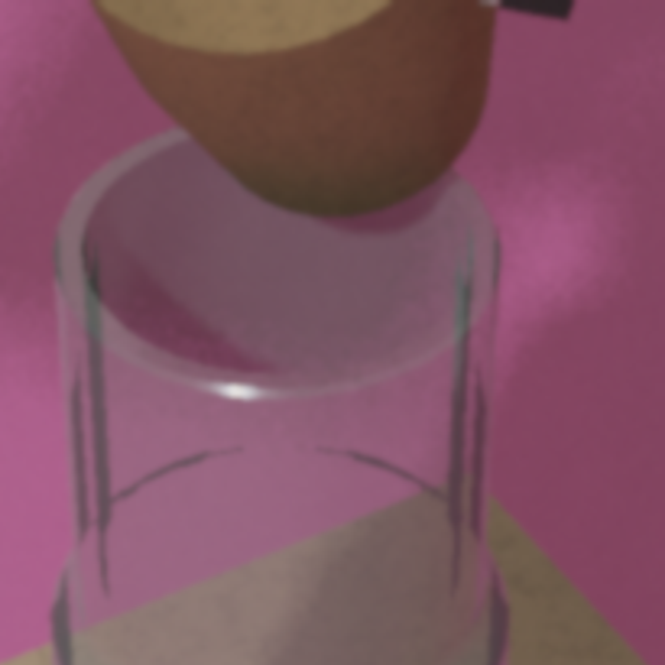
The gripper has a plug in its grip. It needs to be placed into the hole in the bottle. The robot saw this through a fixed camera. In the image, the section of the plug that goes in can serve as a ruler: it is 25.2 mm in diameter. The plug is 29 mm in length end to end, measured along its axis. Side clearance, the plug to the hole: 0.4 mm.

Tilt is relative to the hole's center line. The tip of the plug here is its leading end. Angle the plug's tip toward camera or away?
toward
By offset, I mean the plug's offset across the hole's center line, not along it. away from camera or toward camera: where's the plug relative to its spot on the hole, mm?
away from camera, 11.4 mm
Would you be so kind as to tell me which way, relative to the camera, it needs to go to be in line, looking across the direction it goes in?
Toward the camera
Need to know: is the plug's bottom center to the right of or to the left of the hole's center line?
right
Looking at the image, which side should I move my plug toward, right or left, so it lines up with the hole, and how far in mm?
Left, 4.4 mm
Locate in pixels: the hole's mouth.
[277, 245]
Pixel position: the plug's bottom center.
[344, 84]
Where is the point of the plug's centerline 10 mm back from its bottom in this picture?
[317, 10]
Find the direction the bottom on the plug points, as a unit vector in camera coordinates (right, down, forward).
[0.16, 0.30, 0.94]
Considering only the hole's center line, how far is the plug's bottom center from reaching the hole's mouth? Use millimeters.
4.6 mm
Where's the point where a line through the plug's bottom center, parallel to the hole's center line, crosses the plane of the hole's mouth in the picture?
[344, 139]
